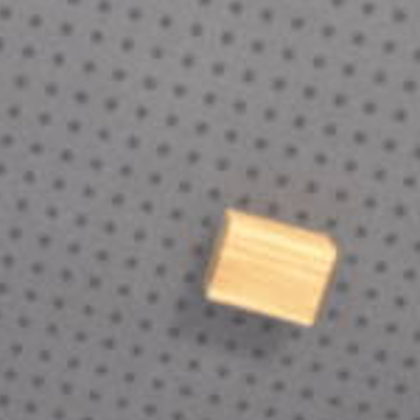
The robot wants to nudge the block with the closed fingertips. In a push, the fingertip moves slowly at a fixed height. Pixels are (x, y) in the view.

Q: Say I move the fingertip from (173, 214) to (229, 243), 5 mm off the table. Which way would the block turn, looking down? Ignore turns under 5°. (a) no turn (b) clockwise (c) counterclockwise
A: a

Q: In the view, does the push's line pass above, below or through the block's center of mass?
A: Through it

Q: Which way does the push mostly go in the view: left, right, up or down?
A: right
